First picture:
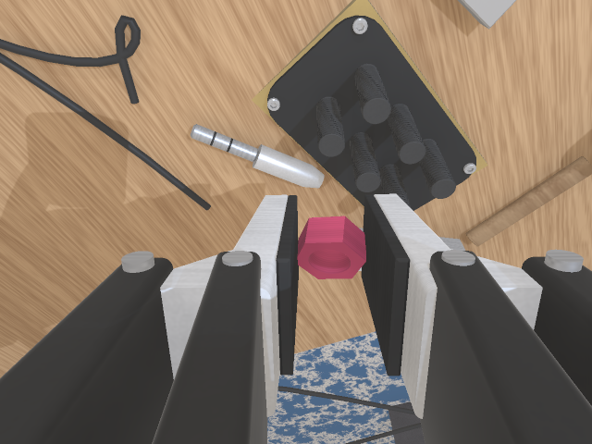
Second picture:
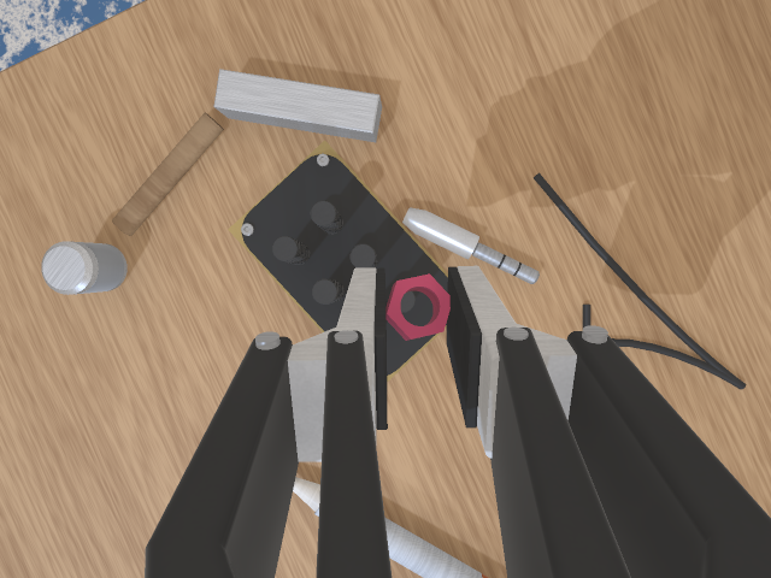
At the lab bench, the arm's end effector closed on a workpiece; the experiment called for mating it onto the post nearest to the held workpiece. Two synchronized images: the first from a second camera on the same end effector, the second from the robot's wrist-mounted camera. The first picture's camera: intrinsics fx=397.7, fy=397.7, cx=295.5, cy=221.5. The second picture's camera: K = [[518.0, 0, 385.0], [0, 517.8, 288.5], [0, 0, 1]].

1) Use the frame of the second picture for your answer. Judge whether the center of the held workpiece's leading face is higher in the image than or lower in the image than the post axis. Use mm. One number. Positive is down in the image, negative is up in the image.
2
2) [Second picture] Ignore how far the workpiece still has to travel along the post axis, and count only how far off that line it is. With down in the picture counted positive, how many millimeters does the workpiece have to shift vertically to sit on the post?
-2 mm
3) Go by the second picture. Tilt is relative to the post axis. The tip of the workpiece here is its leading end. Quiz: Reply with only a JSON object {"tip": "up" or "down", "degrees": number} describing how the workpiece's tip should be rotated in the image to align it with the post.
{"tip": "up", "degrees": 8}
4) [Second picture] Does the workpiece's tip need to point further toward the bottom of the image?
No
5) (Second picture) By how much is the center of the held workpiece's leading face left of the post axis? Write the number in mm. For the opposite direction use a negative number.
-2
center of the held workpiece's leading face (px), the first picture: (332,235)
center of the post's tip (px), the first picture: (331,146)
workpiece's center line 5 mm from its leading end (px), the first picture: (330,250)
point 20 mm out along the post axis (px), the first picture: (334,178)
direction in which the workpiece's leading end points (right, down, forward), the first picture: [0.15, -0.76, 0.63]
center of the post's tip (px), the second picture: (402,299)
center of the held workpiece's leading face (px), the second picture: (414,309)
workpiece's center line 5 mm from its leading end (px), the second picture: (417,307)
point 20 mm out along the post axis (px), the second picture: (404,301)
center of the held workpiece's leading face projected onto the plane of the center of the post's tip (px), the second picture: (408,304)
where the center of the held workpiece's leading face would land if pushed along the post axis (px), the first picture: (326,141)
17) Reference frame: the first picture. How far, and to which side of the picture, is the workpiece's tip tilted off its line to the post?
8° to the right
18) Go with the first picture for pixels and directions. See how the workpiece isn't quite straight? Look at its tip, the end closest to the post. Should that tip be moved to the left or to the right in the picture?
Left
